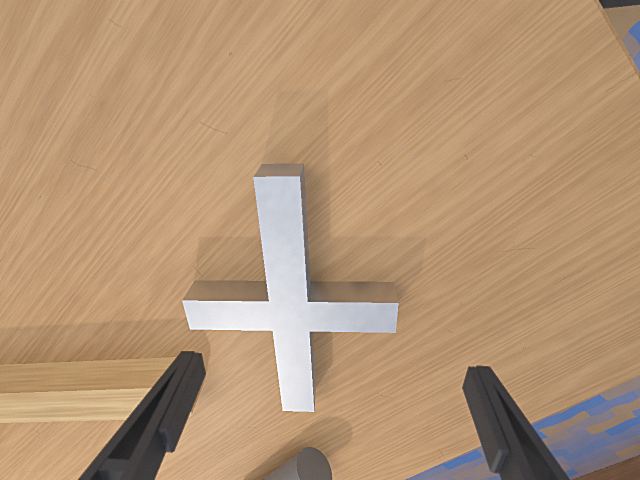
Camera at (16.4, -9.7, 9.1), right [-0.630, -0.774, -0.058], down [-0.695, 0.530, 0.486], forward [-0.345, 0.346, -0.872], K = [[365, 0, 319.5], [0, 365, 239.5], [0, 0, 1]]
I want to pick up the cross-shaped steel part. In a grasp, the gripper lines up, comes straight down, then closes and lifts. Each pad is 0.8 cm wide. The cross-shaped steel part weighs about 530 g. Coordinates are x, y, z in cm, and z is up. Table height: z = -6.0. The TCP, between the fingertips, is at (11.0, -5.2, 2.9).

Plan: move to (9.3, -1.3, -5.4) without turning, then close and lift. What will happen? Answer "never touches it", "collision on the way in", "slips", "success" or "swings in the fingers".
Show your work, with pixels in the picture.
Open fingertips: (232, 285) and (359, 290)
Their height above the table: 0.6 cm
Way in: a finger hits the cross-shaped steel part at (361, 301).
Answer: collision on the way in

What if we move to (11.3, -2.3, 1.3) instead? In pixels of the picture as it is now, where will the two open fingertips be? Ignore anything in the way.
(153, 355) and (357, 365)

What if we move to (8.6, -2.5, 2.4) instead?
(210, 431) and (419, 443)

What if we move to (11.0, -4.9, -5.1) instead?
(261, 223) and (406, 228)

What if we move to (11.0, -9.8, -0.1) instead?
(353, 208) and (592, 215)
